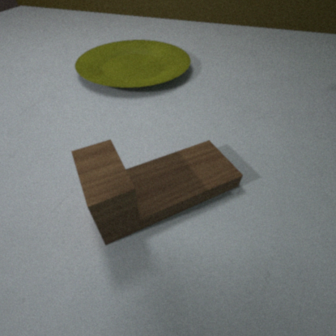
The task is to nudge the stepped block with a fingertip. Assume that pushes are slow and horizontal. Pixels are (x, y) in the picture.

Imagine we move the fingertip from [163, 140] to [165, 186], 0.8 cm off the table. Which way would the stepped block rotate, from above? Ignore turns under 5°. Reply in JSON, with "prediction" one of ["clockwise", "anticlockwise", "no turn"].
{"prediction": "clockwise"}
